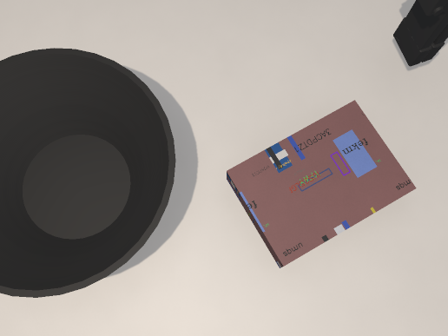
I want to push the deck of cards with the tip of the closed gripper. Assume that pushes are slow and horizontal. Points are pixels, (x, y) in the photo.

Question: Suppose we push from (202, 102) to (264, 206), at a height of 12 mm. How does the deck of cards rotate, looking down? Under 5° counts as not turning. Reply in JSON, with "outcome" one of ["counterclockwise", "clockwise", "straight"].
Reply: {"outcome": "counterclockwise"}

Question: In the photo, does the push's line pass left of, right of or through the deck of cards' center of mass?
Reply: Left of it

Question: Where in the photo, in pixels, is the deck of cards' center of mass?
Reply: (317, 183)

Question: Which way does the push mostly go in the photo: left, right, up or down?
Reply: down
